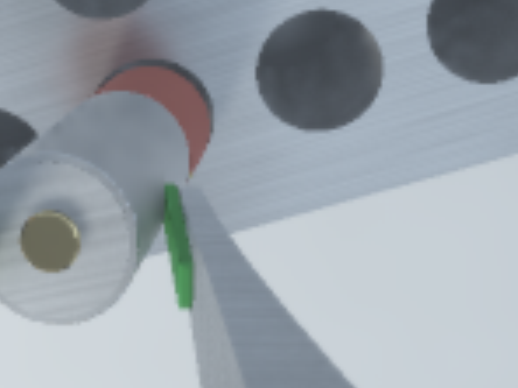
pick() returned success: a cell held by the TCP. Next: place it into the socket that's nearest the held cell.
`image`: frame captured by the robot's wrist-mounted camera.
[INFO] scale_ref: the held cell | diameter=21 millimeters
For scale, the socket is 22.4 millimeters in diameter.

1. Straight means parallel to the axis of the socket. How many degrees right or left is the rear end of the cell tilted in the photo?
11° left.
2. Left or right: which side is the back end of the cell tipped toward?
Left
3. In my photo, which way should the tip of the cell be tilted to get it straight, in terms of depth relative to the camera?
Toward the camera
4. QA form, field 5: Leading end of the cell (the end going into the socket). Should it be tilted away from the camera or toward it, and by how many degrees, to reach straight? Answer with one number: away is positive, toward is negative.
-10°
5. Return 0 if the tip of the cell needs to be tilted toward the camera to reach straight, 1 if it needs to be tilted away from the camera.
0
